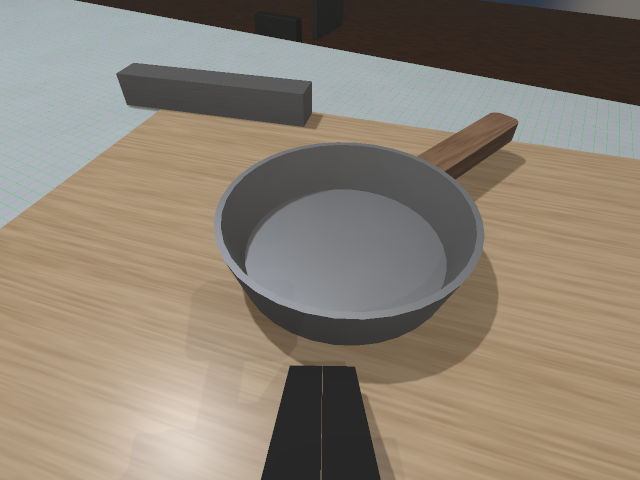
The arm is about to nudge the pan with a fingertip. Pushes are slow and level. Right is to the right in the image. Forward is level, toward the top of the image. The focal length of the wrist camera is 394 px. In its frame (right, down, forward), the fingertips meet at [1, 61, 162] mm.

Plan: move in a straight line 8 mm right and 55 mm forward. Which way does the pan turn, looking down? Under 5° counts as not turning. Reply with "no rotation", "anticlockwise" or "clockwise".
no rotation

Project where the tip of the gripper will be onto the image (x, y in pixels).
[337, 283]
